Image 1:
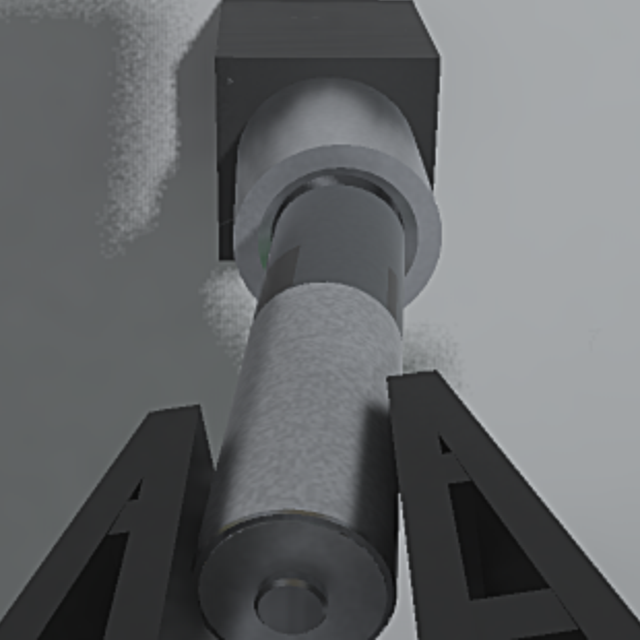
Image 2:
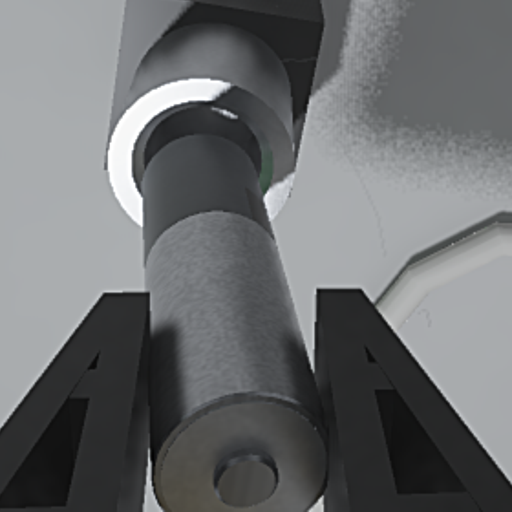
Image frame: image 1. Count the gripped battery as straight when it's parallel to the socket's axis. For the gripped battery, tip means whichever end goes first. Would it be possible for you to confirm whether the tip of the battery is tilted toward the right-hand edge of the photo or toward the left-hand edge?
It is tilted toward the right-hand edge.

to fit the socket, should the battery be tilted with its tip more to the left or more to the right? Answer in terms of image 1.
left

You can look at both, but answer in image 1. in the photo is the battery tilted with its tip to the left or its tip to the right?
right

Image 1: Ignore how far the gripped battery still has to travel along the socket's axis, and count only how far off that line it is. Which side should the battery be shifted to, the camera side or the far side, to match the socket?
The far side, 1.4 mm.

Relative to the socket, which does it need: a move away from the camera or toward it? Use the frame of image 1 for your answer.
away

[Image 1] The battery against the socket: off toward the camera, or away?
toward the camera
